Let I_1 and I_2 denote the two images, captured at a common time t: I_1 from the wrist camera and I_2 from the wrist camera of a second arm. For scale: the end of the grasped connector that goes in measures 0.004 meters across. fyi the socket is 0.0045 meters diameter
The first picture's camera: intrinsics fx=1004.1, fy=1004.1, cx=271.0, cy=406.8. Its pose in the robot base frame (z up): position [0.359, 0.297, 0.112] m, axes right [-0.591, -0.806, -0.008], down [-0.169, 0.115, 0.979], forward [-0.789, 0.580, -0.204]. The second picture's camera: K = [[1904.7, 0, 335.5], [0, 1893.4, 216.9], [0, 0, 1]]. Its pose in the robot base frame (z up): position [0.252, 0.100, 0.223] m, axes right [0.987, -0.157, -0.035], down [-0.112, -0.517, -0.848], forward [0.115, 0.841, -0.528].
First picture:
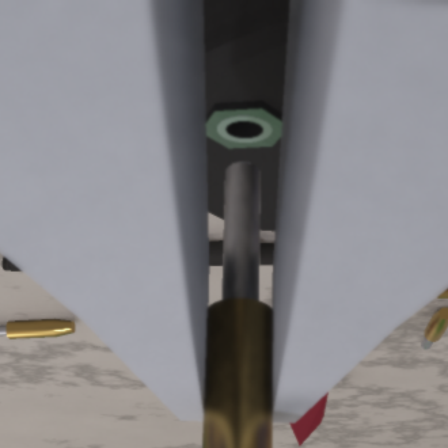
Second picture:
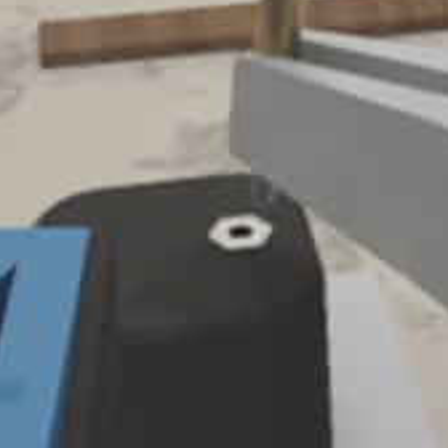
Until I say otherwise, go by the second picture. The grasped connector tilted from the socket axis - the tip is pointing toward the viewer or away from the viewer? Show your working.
If it were straight, the grasped connector would be seen about 59° from end-on
It's seen about 54° from end-on
Its tail end leans 59 - 54 = 5° toward the viewer, so its tip points away from the viewer
Answer: away
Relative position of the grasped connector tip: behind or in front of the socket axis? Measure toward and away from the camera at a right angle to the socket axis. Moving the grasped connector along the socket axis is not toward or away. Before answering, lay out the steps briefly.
The second picture: tip at [262, 201], socket at [240, 232]
The first picture: tip at [243, 168], socket at [244, 129]
Let g be the gap along the axis, d the offset away from the second picture's camera, and s the offset to the right in the second picture
s ≈ 3.9 mm
In the second picture it looks 4.7 mm out along the axis: 0.85 g + 0.53 d = 4.7
In the first picture it looks -0.1 mm across the axis (right is positive): -0.84 d - 0.55 s = -0.1
Solving: g = 7.0 mm, d = -2.4 mm
Answer: in front
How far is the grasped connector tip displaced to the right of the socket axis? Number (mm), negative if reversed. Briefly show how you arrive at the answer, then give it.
Tip at [262, 201], socket at [240, 232]
Gap along the axis ≈ 7.1 mm
Pushed straight in, it lands at [264, 238]
Its miss has a component of 23.5 px to the right
Scale that way ≈ 6.09 px/mm
Offset = 23.5 / 6.09 = 3.9 mm
Answer: 3.9
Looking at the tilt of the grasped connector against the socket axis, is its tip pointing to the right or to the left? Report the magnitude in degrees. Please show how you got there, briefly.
Tip at [262, 201]
30 mm back along its center line: [277, 43]
If it were straight, that would be at [251, 35]
The difference has a component of 25.7 px to the right
At about 6.53 px/mm, that's 25.7 / 6.53 = 3.9 mm
Its tail end leans asin(3.9 / 30) = 7° that way, so its tip points to the left
Answer: left, 7°
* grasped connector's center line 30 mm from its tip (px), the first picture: [238, 419]
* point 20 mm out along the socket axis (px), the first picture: [242, 290]
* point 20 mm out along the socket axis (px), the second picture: [233, 126]
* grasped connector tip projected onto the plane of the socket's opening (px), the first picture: [243, 110]
